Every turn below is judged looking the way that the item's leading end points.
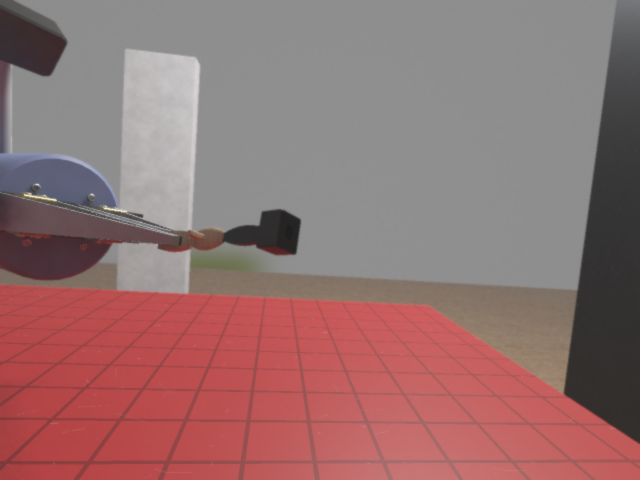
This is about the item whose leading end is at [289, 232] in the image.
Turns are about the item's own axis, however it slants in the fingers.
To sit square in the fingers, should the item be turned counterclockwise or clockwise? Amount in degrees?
11.7 degrees clockwise
